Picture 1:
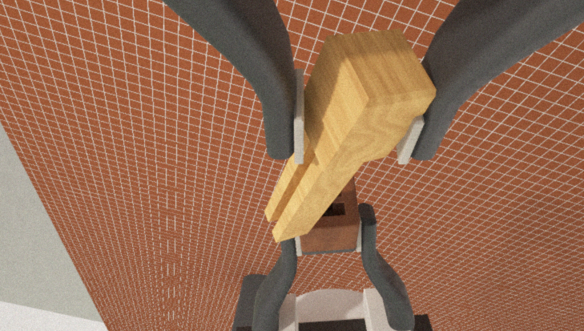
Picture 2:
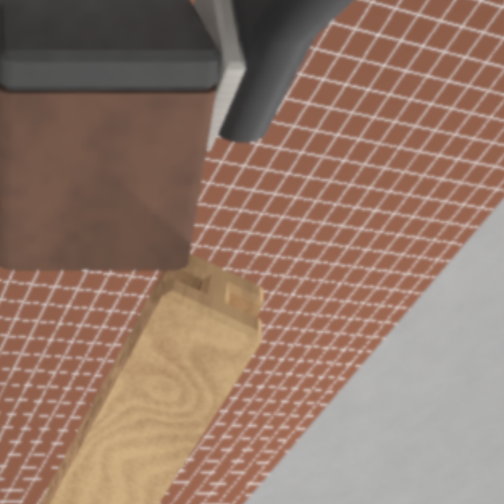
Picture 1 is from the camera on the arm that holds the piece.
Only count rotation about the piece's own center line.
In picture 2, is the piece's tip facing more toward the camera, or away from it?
Toward

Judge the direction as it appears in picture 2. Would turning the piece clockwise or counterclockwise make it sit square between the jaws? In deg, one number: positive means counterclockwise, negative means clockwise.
22.0

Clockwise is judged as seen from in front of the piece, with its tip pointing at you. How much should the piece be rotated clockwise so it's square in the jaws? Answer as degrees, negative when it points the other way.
-22.0

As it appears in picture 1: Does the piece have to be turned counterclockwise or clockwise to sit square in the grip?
Clockwise

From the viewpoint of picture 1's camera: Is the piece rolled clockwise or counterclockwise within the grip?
Counterclockwise
